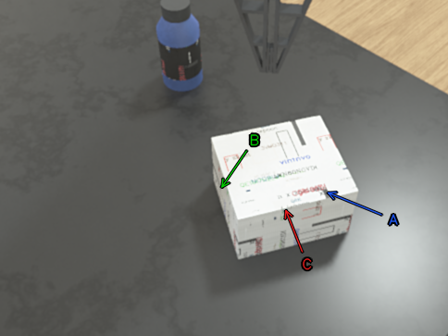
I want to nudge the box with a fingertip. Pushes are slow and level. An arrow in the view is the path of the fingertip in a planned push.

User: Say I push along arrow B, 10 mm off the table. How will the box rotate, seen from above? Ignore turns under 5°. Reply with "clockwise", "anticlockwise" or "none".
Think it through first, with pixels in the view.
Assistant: The push goes from [246, 150] to [222, 186].
In the view, it goes mostly down.
The center of mass is at [280, 184]. Projected to the push's height, it's at [279, 198].
The push's line passes left of the center of mass.
Pushing down, left of the center of mass, turns it counterclockwise.
Answer: anticlockwise
